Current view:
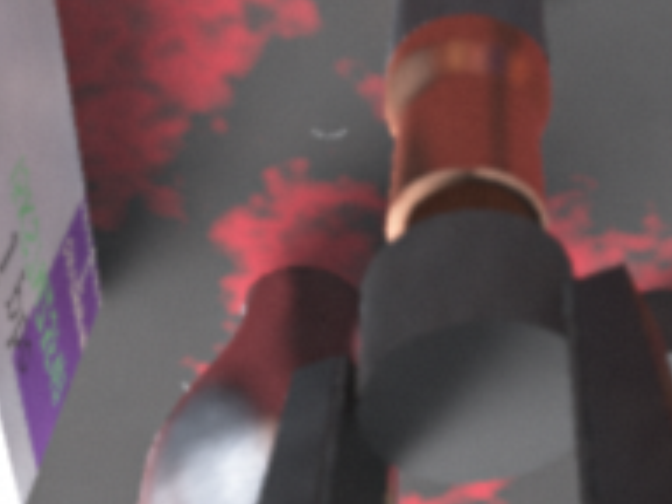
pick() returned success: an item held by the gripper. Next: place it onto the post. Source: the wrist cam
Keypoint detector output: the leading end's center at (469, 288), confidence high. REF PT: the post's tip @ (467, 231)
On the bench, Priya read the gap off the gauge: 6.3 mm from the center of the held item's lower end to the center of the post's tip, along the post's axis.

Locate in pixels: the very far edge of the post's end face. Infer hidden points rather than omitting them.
(467, 288)
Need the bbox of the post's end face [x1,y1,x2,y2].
[387, 171, 547, 288]
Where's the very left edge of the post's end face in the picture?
(387, 232)
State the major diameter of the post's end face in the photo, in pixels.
160 px
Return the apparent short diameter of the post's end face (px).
116 px
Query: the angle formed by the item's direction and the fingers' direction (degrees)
4°
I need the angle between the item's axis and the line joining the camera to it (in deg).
48°
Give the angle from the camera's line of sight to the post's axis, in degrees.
47°
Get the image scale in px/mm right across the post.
9.0
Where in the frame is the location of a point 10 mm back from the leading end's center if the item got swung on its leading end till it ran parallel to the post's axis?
(469, 373)
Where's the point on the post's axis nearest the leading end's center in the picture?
(467, 278)
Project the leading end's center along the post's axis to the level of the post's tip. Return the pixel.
(469, 242)
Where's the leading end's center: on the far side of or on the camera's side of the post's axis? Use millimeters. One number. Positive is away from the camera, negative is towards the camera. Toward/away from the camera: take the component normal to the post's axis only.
1.6
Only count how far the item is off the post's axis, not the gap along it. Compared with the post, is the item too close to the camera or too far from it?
Too far
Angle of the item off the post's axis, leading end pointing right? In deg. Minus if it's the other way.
-4
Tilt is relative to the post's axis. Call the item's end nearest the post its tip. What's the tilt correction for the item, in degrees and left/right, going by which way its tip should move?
4° right
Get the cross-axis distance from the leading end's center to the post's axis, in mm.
1.6 mm
